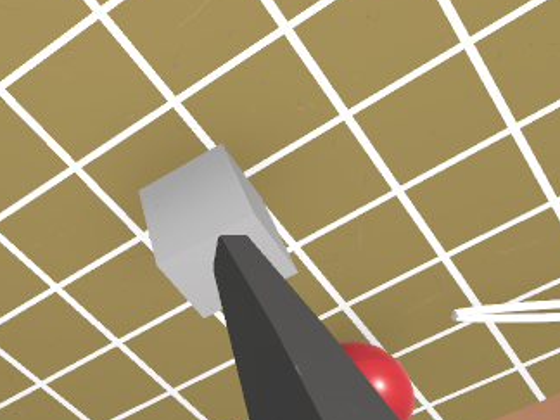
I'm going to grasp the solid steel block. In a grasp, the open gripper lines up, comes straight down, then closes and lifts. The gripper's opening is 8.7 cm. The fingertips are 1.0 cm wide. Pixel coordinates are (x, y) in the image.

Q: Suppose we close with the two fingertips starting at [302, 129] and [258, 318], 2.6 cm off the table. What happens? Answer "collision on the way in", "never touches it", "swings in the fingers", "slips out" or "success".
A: slips out
